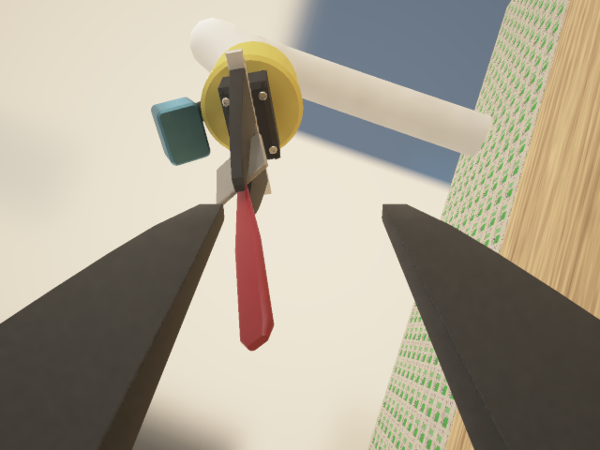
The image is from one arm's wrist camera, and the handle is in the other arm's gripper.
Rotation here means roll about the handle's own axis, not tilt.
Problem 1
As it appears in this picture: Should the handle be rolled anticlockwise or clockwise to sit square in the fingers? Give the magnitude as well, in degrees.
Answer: clockwise, 32°
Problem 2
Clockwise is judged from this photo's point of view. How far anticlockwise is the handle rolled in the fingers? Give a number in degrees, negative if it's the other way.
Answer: 32
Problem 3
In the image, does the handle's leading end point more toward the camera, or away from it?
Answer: toward
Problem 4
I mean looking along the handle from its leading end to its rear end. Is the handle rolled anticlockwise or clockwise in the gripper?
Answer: anticlockwise
